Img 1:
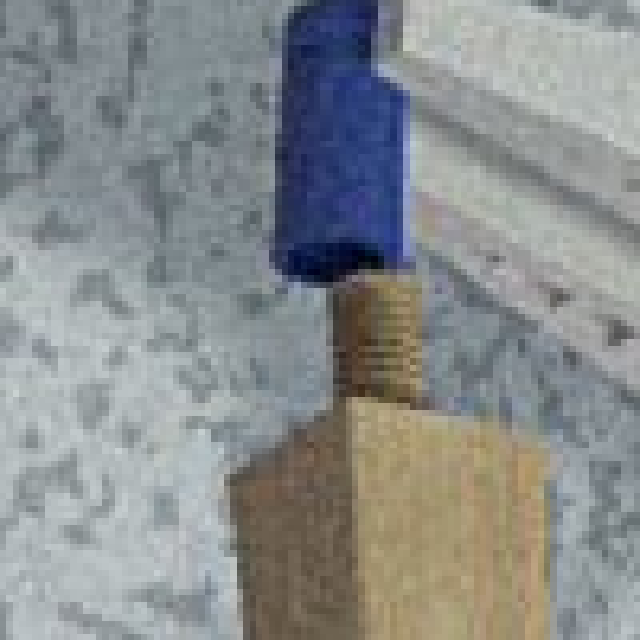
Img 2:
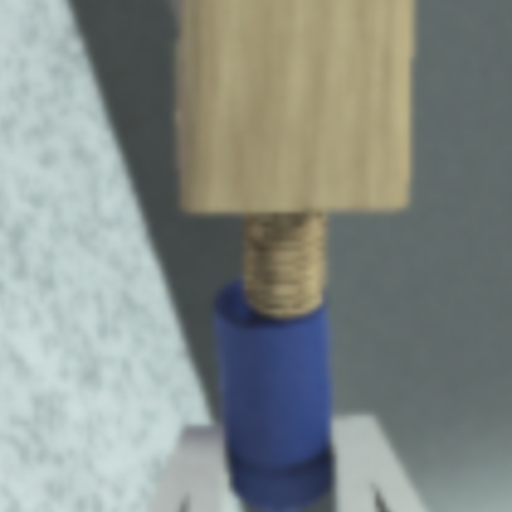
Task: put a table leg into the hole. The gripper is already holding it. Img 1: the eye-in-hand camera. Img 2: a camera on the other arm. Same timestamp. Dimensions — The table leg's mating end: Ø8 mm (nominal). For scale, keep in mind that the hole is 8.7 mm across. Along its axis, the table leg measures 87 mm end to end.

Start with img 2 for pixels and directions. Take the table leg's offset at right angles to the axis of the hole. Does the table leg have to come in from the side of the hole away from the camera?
No

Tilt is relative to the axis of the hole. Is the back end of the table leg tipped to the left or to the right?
right

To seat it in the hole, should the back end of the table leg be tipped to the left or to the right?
left

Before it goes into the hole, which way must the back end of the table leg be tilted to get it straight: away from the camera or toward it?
The back end must be tilted 4° away from the camera.

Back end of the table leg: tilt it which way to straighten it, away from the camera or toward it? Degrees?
Away from the camera, 4°
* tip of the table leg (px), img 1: (372, 290)
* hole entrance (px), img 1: (335, 261)
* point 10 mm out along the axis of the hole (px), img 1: (330, 369)
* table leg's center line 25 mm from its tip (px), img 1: (388, 564)
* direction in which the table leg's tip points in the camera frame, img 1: [-0.04, -0.97, 0.25]
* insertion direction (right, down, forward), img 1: [0.05, -0.97, 0.23]
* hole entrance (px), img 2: (269, 300)
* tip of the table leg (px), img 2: (283, 295)
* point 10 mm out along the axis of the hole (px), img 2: (264, 212)
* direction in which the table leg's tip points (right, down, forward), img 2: [0.00, 0.84, 0.54]
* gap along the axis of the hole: 2 mm
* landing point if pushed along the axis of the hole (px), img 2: (284, 315)
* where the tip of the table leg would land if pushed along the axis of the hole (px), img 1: (373, 266)
